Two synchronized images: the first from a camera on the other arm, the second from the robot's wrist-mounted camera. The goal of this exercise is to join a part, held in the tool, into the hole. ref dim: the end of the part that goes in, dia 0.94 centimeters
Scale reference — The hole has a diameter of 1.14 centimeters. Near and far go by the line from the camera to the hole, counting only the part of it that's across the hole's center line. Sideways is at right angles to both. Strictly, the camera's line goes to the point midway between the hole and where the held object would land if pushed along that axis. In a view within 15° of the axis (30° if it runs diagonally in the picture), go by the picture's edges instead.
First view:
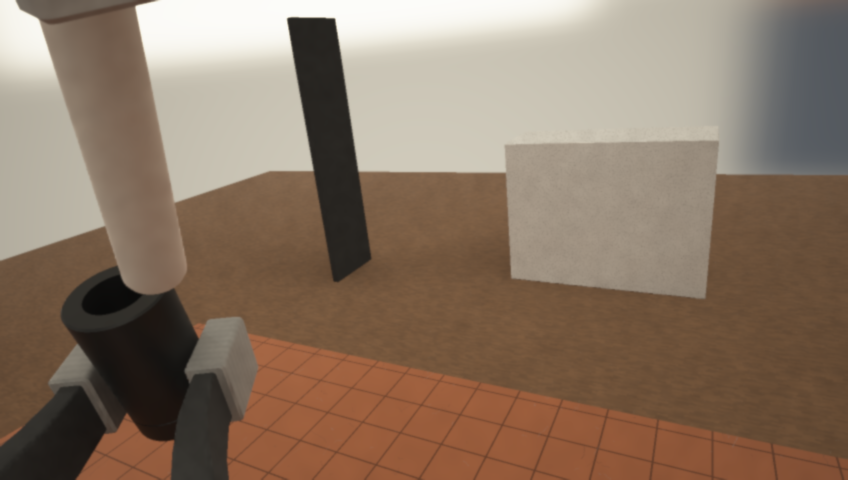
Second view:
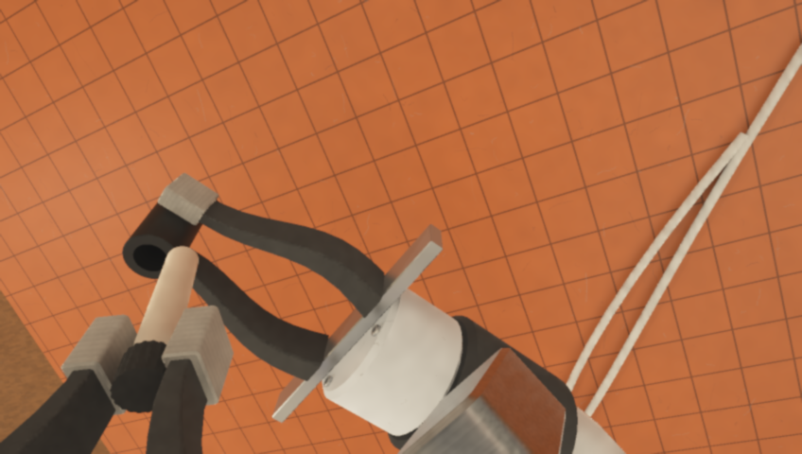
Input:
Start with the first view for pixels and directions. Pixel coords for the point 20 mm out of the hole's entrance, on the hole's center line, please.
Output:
(62, 204)

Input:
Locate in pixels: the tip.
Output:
(156, 274)

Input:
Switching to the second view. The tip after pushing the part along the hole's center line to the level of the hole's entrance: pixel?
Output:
(193, 241)

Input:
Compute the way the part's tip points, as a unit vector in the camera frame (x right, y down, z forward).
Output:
[-0.26, -0.38, 0.89]

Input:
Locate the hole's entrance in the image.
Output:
(150, 258)

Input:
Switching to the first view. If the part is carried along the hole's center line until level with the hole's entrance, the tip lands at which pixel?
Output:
(179, 319)

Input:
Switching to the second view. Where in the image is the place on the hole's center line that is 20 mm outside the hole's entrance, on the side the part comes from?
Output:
(126, 294)

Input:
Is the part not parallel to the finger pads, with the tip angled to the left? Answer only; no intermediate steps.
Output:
Yes

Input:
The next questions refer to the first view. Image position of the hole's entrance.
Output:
(115, 293)

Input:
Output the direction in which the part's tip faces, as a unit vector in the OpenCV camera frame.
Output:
[-0.16, 0.74, 0.66]

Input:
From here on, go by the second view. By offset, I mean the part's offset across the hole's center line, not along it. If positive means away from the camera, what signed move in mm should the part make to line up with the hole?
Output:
+14.5 mm

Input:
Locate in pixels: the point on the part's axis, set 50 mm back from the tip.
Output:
(153, 353)

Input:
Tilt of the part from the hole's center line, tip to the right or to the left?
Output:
Left

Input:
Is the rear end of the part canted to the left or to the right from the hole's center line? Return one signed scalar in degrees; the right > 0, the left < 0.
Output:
5

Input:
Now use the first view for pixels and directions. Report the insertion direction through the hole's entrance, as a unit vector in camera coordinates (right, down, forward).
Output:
[0.06, 0.79, 0.61]

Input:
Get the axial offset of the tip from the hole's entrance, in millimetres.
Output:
10.5 mm

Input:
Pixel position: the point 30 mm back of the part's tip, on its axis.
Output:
(112, 106)

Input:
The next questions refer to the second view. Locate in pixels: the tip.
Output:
(183, 258)

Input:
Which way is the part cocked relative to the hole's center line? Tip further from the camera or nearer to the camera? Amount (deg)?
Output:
Further, 13°

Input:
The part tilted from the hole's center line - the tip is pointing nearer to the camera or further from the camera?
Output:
Further
